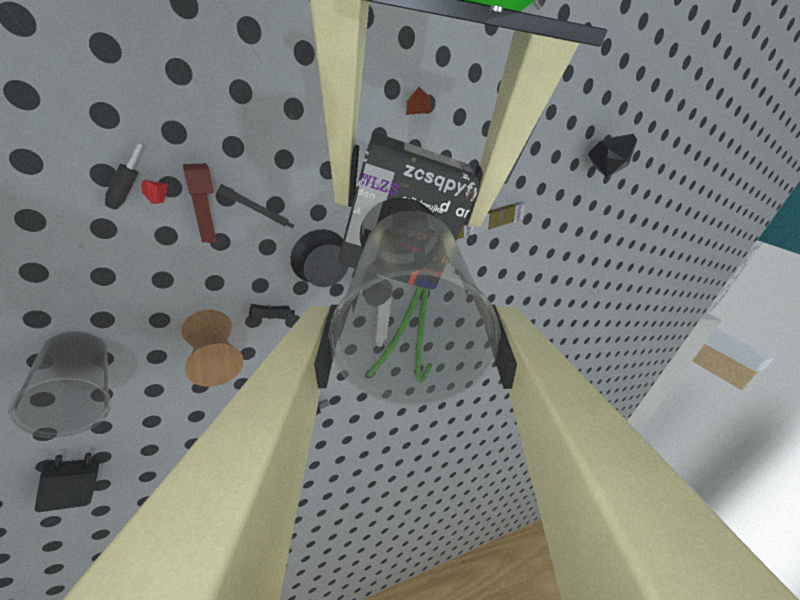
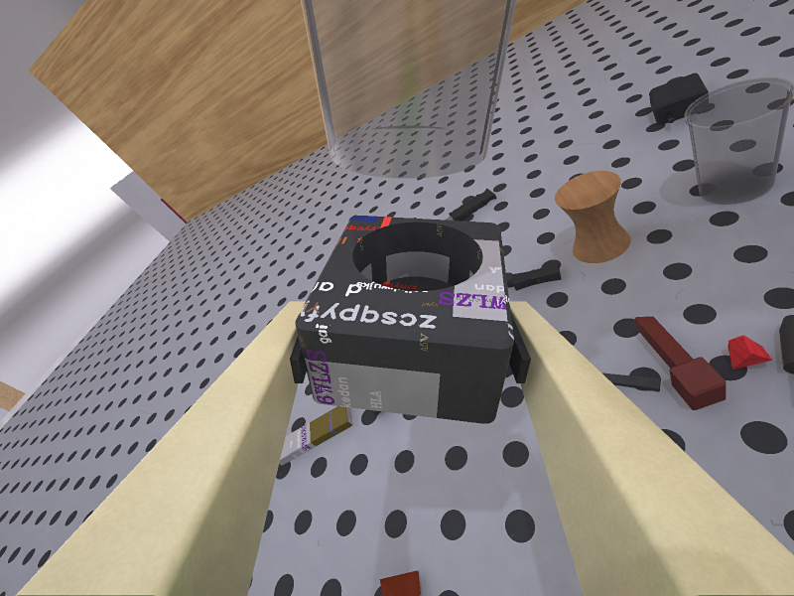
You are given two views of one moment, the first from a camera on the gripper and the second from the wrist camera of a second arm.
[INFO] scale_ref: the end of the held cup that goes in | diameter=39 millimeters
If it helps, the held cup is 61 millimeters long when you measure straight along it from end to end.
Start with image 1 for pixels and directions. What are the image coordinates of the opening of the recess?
(400, 237)
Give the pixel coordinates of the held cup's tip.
(410, 255)
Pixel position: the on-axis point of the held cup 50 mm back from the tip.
(413, 324)
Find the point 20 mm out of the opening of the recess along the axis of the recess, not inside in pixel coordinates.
(400, 254)
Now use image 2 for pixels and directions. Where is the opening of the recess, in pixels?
(417, 252)
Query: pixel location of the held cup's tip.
(407, 149)
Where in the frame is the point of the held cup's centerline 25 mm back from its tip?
(408, 28)
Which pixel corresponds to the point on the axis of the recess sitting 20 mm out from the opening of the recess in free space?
(418, 192)
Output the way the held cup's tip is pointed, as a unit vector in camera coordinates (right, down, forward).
[0.02, 0.79, 0.62]
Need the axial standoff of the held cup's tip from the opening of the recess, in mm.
35 mm
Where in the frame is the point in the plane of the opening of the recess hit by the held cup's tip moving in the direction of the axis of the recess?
(407, 265)
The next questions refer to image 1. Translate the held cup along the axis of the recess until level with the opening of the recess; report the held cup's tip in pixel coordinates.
(409, 224)
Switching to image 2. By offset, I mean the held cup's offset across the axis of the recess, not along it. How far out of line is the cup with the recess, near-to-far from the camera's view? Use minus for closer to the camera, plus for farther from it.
-8 mm
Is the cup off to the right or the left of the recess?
It's off to the left.
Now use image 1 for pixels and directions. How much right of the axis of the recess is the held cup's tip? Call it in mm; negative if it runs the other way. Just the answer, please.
5
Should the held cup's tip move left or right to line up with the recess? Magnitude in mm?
Left, 5 mm
